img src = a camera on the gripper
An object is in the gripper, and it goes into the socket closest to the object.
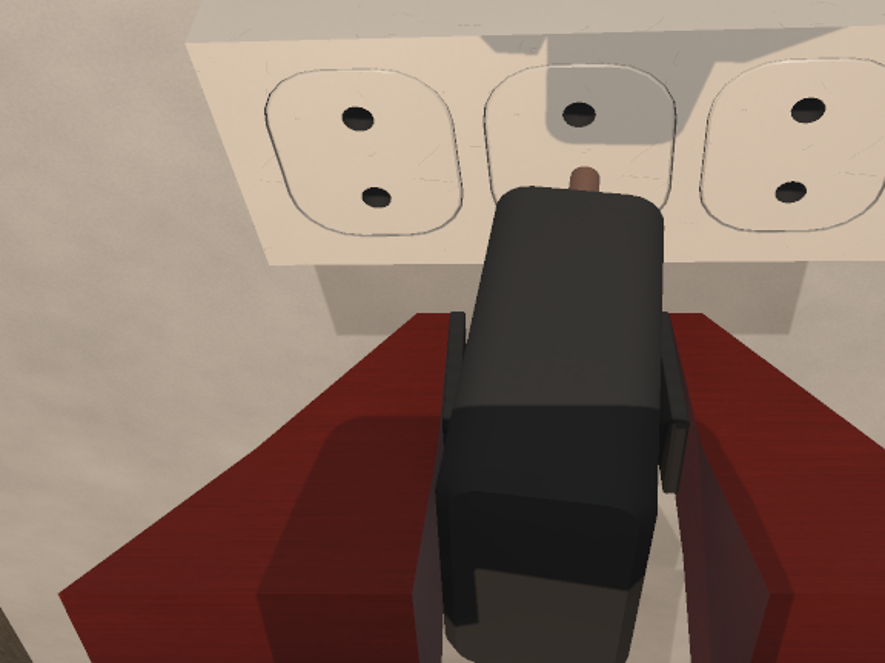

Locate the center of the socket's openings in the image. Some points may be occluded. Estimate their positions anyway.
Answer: (579, 156)

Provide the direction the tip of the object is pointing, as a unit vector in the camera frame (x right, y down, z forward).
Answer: [0.13, -0.68, 0.72]

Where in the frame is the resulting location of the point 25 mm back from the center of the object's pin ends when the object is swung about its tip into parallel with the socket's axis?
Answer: (581, 357)

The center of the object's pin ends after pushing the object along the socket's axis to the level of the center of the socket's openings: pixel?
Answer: (581, 126)

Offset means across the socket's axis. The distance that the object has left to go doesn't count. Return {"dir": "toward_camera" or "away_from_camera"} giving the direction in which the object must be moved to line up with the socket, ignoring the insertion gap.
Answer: {"dir": "away_from_camera"}

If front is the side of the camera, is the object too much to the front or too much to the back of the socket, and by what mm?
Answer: Too much to the front, 6.9 mm.

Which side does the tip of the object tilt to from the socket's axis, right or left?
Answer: Right

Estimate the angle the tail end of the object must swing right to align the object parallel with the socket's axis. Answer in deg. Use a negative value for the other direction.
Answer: 4

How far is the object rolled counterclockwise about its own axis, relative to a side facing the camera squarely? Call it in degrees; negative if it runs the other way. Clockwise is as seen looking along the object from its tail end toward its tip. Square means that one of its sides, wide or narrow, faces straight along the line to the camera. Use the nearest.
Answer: 2

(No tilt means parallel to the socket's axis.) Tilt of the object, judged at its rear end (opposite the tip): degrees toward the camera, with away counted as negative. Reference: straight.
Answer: 7°

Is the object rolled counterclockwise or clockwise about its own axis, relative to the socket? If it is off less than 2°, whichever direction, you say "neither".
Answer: Clockwise

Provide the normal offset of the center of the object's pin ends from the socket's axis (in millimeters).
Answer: 6.9
